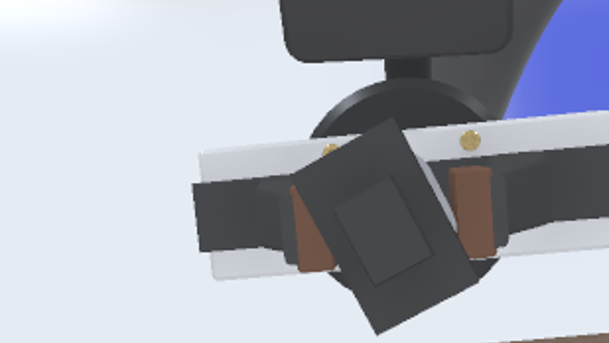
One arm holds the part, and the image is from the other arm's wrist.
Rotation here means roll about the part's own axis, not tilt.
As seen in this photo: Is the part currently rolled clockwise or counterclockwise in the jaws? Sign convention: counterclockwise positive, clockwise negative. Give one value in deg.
+23.6
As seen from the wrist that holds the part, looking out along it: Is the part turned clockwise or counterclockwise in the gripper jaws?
clockwise
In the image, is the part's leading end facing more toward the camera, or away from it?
toward
